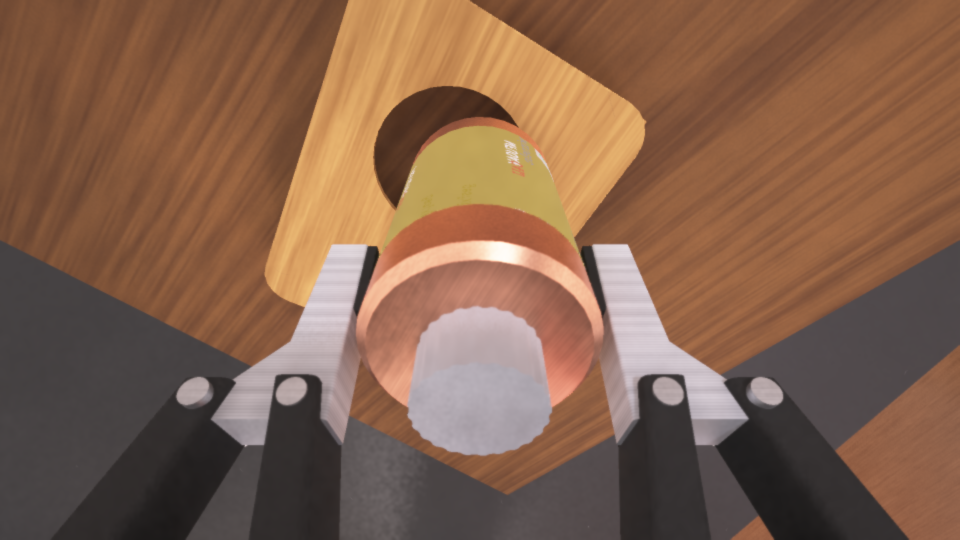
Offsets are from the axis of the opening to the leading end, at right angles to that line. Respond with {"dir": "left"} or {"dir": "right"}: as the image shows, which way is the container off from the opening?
{"dir": "right"}
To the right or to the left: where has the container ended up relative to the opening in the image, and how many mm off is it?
To the right, 9.7 mm
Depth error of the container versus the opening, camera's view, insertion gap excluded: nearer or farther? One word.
farther
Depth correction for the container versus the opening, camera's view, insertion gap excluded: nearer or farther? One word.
nearer
